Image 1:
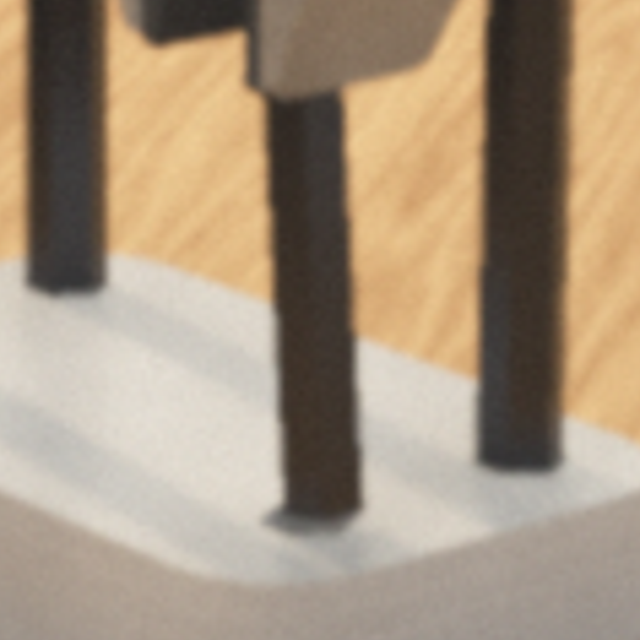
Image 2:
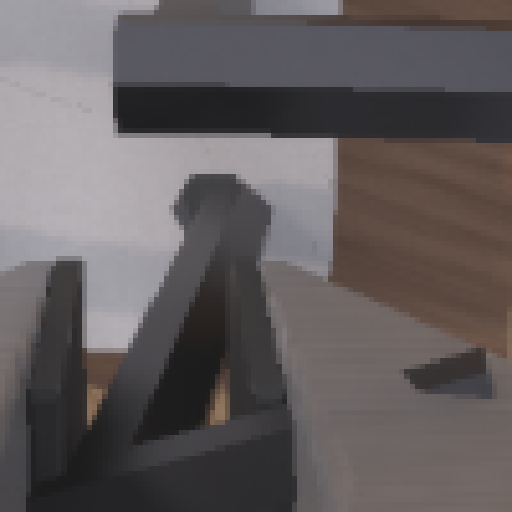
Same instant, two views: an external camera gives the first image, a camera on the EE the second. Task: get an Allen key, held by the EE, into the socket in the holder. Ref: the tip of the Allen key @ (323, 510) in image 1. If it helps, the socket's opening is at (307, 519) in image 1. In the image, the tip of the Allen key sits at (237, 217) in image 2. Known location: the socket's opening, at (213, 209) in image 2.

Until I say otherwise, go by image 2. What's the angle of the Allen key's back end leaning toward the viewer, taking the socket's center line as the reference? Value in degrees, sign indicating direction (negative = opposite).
-1
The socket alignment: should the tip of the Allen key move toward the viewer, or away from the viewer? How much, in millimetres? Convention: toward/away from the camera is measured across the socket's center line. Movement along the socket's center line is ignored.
toward, 0.1 mm
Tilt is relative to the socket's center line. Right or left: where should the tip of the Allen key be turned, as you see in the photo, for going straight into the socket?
left
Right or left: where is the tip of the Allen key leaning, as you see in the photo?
right
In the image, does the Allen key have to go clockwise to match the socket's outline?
Yes.
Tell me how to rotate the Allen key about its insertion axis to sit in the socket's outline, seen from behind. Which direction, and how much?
Clockwise, 20 degrees
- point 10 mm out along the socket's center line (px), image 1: (308, 409)
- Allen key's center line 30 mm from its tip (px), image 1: (307, 167)
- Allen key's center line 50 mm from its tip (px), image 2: (162, 401)
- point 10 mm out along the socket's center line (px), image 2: (209, 235)
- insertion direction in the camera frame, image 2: [0.07, -0.31, 0.95]
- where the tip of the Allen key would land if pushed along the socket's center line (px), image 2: (237, 213)
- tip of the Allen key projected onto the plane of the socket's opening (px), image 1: (323, 528)
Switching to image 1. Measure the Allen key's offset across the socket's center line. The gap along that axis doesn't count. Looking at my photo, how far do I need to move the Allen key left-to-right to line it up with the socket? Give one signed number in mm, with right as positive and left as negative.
-1.4 mm
